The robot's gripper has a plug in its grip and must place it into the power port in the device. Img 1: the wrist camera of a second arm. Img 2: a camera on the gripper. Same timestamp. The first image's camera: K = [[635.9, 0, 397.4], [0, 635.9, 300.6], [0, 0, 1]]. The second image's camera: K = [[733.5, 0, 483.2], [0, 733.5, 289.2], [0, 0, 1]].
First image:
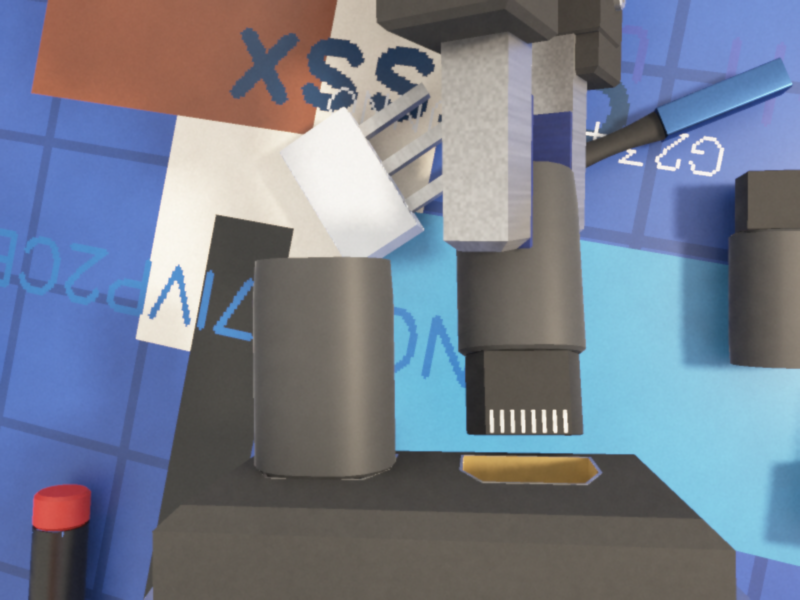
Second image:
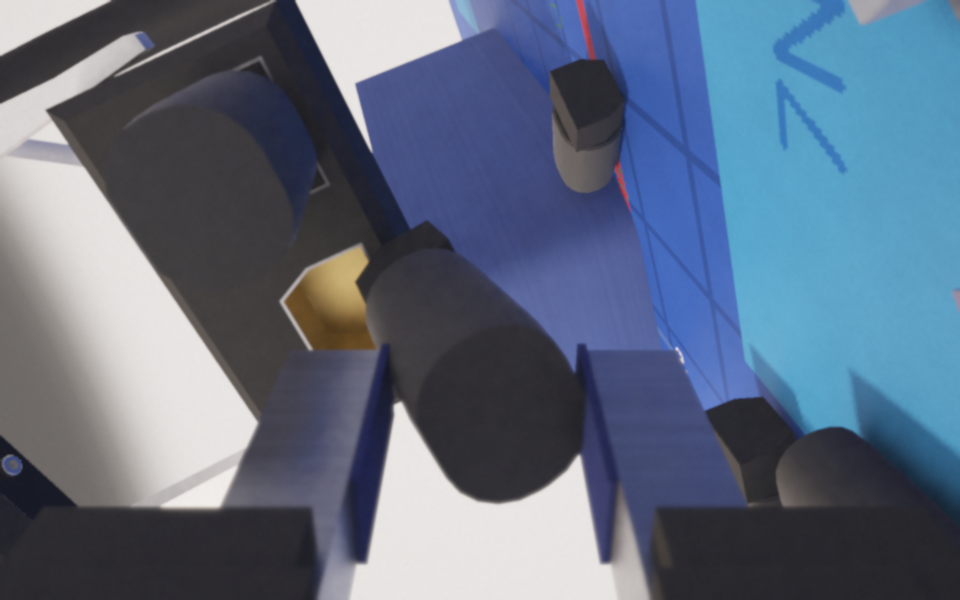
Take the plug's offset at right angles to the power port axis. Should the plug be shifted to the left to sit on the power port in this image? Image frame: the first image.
No
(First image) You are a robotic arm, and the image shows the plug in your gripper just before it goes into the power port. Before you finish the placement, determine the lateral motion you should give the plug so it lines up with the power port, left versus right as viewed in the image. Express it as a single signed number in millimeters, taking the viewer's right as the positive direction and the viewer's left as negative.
+1 mm
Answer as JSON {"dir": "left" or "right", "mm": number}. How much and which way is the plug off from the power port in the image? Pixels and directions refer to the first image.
{"dir": "left", "mm": 1}
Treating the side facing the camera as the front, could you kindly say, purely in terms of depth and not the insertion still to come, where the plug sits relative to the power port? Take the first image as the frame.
Behind it
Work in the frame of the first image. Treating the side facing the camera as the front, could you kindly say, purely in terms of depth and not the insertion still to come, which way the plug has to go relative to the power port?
Toward the front
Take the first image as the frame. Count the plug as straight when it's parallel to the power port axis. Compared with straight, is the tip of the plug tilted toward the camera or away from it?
The tip is tilted 10° toward the camera.
